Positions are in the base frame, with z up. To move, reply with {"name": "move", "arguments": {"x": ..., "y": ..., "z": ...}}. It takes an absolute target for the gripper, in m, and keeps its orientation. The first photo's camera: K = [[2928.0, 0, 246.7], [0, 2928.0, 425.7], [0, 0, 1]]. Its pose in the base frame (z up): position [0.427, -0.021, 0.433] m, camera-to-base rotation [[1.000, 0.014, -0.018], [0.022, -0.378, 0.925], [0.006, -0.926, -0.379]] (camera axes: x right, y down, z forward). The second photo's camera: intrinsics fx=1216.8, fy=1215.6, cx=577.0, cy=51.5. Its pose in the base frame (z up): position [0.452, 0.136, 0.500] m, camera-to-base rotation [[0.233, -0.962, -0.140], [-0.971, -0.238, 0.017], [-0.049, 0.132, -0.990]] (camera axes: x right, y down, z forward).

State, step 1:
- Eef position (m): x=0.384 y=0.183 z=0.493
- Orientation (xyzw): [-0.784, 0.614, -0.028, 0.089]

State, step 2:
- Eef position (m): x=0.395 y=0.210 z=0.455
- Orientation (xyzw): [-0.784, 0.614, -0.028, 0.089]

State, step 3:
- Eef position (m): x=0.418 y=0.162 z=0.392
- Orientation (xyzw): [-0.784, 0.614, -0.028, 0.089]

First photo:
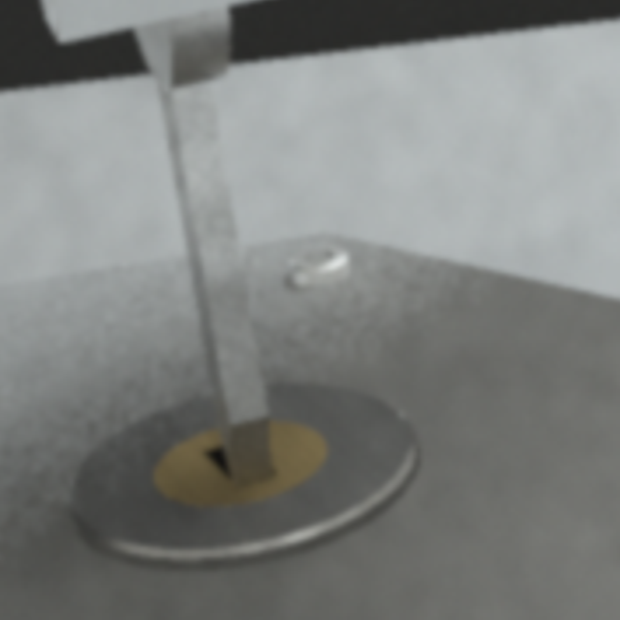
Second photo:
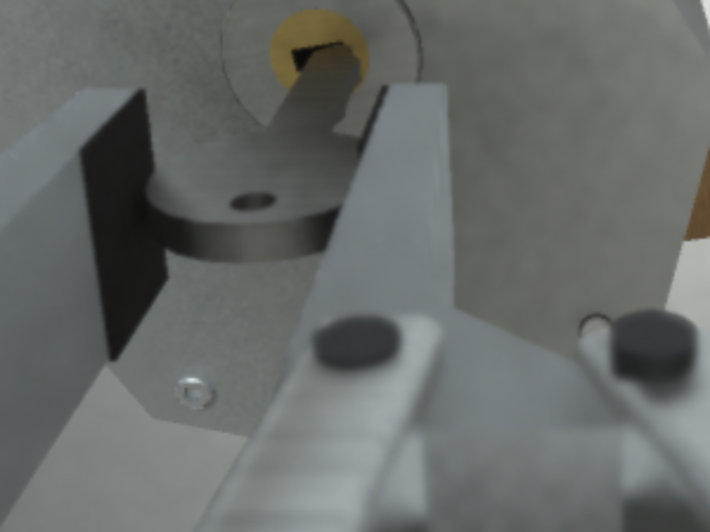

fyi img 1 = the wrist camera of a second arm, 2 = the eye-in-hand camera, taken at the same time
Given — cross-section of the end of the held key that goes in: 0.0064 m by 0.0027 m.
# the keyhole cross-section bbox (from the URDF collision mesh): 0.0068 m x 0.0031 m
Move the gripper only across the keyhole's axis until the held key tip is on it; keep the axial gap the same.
{"name": "move", "arguments": {"x": 0.417, "y": 0.165, "z": 0.392}}
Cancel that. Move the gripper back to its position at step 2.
{"name": "move", "arguments": {"x": 0.395, "y": 0.210, "z": 0.455}}
